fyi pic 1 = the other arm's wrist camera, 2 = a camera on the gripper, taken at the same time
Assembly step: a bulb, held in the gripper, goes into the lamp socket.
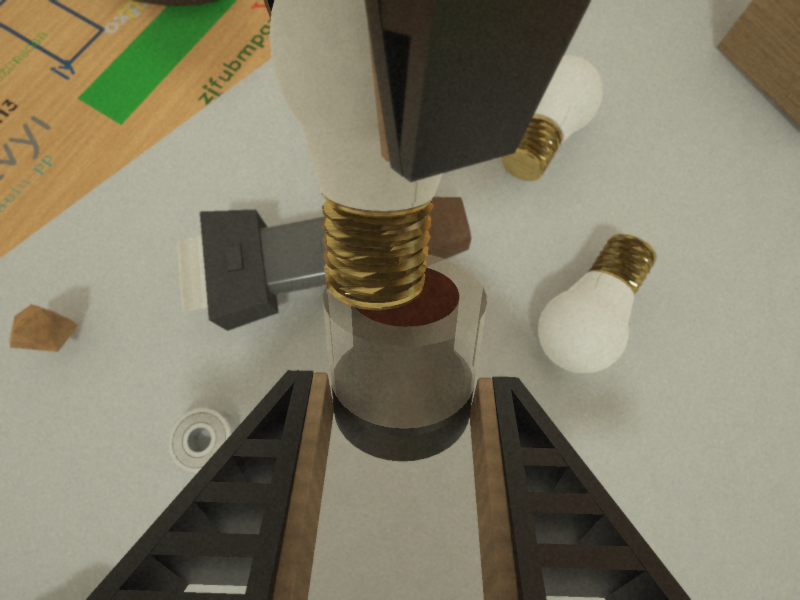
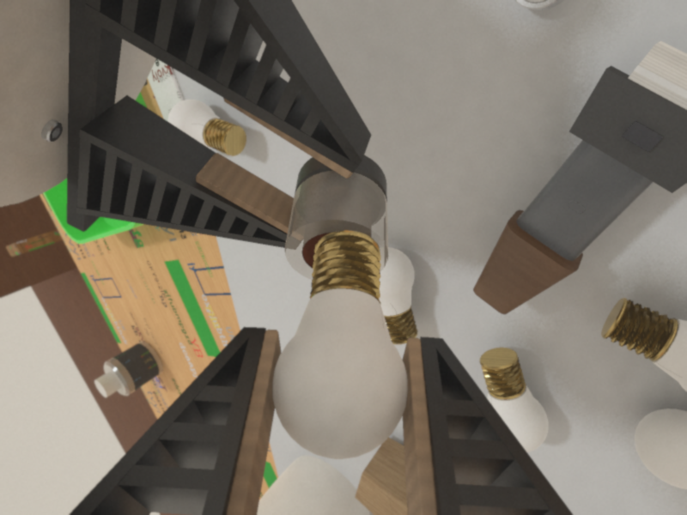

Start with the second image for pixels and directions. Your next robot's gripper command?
Tilt the bulb's rear end 2.4 degrees towards the camera, pivoting on its leading end. Move the bulb 2.4 mm left and 3.5 mm away from the camera. Then guide it straight in.
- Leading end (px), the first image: (375,283)
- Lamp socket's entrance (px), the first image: (405,292)
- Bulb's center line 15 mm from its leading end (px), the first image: (378,179)
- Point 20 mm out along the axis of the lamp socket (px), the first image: (408,149)
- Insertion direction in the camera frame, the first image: [-0.02, 0.81, 0.58]
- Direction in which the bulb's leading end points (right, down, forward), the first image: [-0.06, 0.82, 0.57]
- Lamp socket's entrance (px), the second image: (336,255)
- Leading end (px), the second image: (347,249)
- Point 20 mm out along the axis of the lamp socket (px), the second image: (329,338)
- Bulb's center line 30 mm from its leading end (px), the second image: (339,392)
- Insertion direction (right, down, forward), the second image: [0.05, -0.78, 0.62]
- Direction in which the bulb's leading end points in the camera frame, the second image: [0.05, -0.81, 0.59]
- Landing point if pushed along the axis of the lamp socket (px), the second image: (348,246)
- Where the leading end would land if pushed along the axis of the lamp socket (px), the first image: (375,289)
